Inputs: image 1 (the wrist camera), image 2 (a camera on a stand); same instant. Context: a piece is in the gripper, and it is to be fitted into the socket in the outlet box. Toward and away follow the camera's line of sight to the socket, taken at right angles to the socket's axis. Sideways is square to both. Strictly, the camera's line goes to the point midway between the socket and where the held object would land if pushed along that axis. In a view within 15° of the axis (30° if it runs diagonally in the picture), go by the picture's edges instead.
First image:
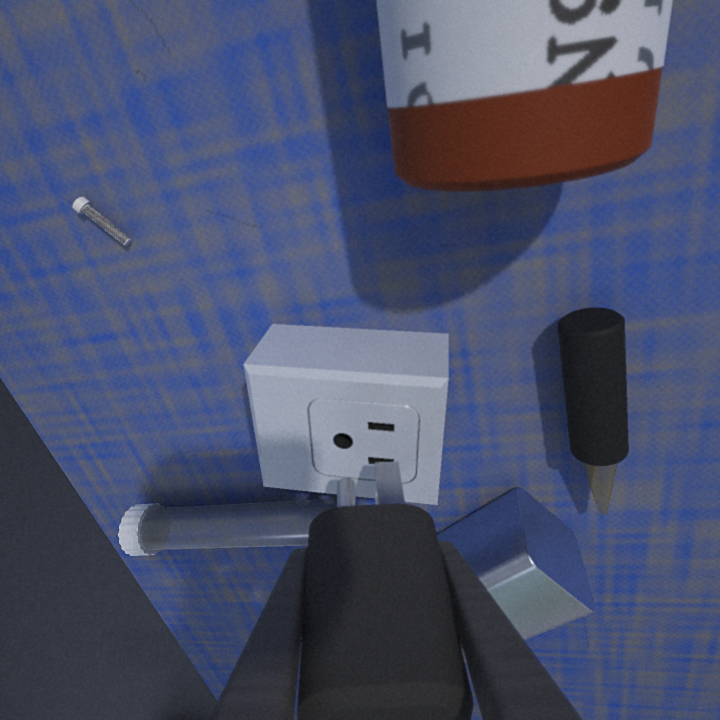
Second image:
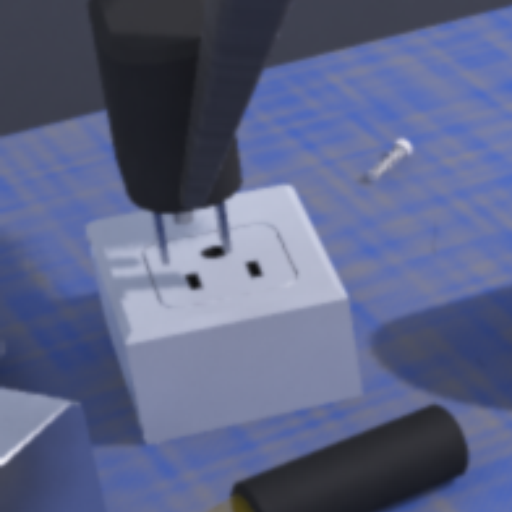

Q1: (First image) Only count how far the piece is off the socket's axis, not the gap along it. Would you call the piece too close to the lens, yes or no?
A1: No
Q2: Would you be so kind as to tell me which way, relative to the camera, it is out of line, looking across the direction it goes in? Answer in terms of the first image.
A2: Away from the camera
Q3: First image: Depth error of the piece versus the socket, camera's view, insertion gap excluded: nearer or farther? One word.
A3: farther
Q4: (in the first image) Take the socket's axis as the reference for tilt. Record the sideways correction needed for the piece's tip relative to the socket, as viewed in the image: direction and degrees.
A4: Right, 11°
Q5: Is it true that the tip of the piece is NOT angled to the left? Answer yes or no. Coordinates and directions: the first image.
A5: no
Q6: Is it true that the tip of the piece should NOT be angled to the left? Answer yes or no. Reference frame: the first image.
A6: yes
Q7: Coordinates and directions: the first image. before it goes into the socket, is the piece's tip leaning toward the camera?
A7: no
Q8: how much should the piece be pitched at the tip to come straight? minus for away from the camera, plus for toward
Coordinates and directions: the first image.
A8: +2°
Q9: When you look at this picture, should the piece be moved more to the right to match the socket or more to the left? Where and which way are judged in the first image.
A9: left
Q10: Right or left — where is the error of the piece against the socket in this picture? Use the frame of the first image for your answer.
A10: Right
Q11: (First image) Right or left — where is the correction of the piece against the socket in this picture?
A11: Left
